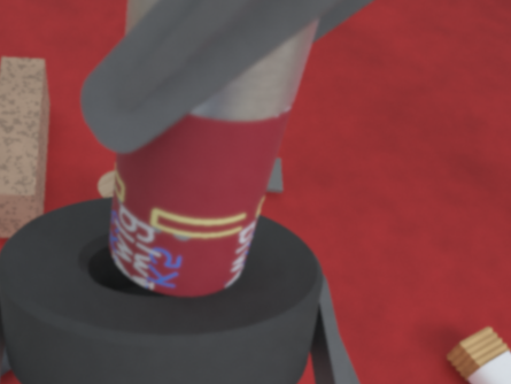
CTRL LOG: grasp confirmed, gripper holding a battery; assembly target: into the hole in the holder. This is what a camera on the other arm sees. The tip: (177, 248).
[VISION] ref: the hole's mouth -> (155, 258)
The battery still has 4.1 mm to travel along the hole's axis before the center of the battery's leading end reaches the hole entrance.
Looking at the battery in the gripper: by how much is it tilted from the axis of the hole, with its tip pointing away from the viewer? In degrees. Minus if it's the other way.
16

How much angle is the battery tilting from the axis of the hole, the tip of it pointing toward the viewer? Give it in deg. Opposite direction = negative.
-16

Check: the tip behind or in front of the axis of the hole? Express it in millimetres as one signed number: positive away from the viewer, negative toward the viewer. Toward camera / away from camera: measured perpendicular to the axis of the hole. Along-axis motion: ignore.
-3

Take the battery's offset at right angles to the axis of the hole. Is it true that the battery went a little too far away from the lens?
No

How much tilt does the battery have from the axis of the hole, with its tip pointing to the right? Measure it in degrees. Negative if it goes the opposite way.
-6
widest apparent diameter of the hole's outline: 135 px
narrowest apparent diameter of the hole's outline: 60 px
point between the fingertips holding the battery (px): (155, 103)
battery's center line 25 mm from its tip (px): (199, 134)
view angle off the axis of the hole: 63°
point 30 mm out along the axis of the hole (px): (160, 104)
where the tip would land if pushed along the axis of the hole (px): (177, 266)
